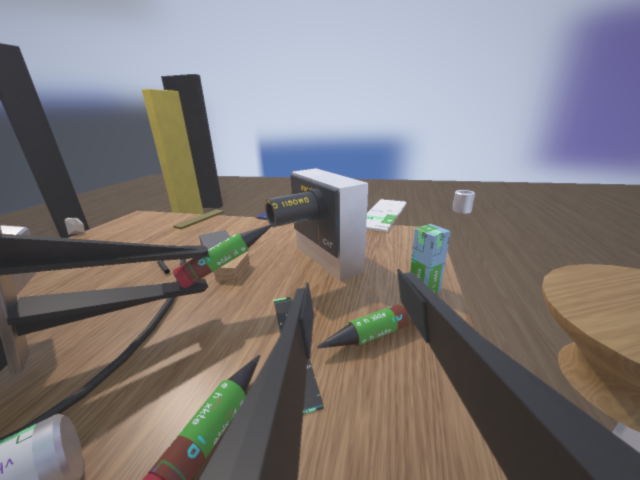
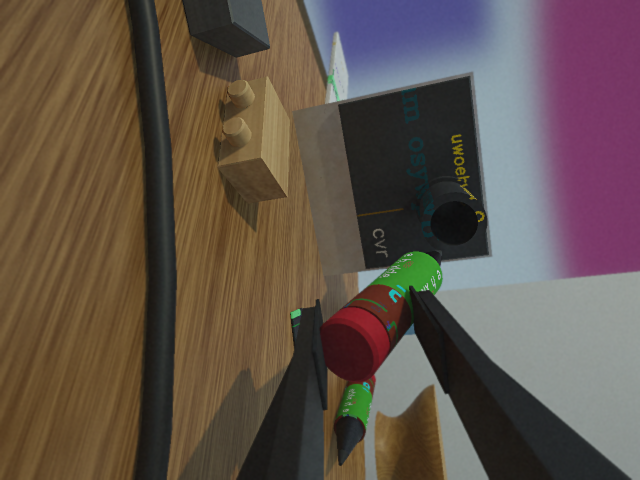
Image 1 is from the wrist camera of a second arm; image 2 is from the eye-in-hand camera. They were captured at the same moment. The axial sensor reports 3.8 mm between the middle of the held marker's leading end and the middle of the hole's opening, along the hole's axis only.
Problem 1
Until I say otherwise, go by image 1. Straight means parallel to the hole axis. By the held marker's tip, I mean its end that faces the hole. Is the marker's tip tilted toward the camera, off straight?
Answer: Yes.
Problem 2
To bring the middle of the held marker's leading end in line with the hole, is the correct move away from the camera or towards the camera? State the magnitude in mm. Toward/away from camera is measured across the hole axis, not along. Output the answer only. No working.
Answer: away, 7 mm
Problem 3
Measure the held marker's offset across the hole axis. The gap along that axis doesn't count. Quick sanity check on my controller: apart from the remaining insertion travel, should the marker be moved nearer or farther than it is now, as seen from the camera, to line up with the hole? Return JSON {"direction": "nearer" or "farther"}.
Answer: {"direction": "farther"}
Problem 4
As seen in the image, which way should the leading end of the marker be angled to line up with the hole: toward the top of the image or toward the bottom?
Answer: bottom
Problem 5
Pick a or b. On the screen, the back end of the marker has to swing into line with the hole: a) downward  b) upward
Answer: b
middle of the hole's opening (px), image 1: (270, 213)
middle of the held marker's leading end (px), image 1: (271, 225)
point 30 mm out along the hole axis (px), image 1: (238, 220)
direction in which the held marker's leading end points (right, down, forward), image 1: [0.80, -0.52, 0.30]
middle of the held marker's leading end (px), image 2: (439, 252)
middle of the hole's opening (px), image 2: (453, 223)
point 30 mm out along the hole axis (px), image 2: (462, 240)
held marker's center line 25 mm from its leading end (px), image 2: (421, 271)
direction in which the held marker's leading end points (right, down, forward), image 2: [0.51, -0.27, 0.82]
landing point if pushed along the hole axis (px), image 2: (439, 249)
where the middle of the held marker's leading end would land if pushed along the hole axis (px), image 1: (275, 224)
